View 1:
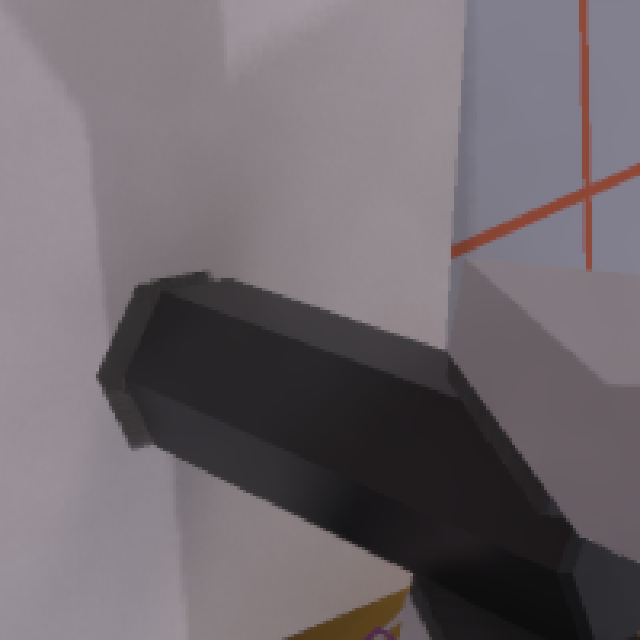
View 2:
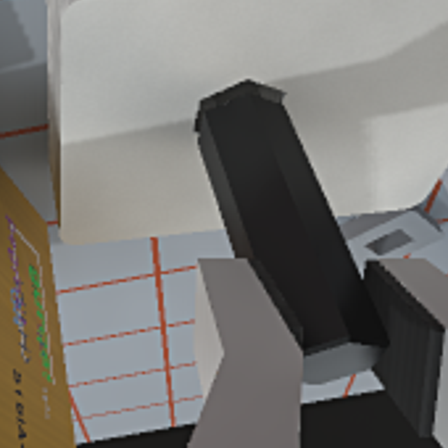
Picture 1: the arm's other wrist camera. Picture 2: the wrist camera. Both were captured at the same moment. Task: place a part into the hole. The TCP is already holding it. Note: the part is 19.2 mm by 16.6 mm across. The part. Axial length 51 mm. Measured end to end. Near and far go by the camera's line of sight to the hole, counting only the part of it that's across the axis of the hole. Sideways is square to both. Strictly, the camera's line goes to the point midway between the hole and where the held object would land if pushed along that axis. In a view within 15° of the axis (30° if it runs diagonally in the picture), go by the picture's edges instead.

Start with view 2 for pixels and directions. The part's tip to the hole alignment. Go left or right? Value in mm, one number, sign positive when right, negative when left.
0.5
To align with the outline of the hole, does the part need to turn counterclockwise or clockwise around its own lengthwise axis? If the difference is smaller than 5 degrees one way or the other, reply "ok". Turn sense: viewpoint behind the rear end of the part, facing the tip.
ok
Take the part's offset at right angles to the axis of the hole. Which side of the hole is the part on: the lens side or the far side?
the far side
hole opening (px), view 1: [170, 359]
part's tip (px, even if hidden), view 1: [187, 359]
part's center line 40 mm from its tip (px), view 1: [517, 494]
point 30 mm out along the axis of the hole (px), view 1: [399, 454]
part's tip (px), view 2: [238, 121]
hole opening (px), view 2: [238, 112]
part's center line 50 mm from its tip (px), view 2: [331, 361]
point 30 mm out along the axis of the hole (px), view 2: [287, 240]
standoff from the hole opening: 1.1 mm
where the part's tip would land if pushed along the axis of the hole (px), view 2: [237, 117]
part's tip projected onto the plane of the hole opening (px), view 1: [180, 356]
